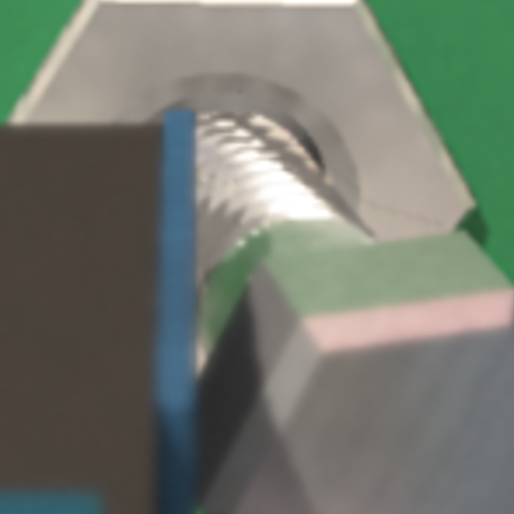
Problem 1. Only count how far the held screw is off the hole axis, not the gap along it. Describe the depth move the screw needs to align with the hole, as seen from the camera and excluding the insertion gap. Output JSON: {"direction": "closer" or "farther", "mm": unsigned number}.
{"direction": "farther", "mm": 1}
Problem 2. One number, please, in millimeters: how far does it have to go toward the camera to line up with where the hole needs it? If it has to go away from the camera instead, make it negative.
-1 mm
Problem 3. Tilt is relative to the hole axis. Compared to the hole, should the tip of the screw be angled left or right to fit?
Right.
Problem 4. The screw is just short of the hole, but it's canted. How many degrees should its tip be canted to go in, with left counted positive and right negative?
-13.6°
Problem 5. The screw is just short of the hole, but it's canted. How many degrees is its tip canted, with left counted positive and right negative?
+13.6°
